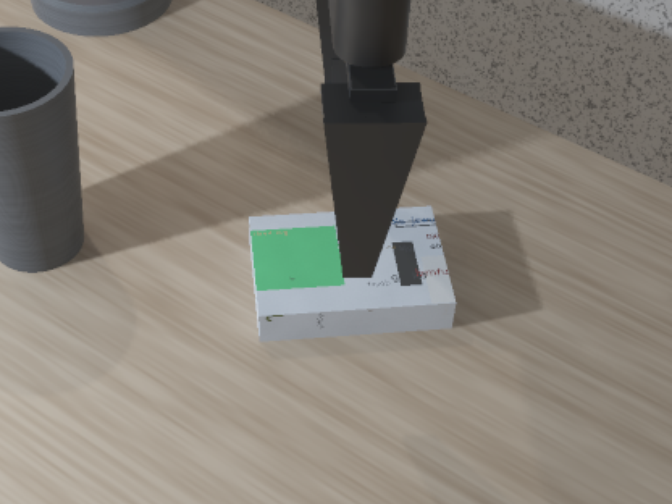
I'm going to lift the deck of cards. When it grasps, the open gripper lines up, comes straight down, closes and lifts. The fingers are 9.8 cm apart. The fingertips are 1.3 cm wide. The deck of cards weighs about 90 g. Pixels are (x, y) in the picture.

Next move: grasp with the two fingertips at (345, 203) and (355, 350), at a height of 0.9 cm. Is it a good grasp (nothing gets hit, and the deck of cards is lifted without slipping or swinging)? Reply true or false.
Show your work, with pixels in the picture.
Way in: clear.
The fingers overlap it by 1.0 cm from their tips.
Width at the pads: 6.6 cm
Once gripped, the pads press on it about 5° from head-on.
Weight: about 90 g
Center of mass: (348, 271), 0.1 cm horizontally from the middle of where it's gripped
The pads can hold that.
Answer: true
